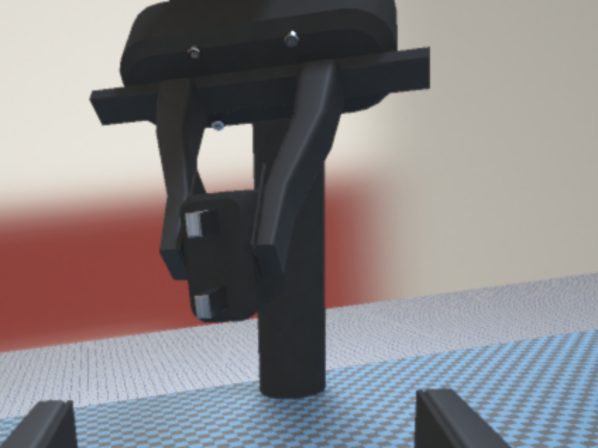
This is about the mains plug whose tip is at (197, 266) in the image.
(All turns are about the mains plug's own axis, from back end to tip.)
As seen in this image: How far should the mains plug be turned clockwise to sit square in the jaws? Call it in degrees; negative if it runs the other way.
+2
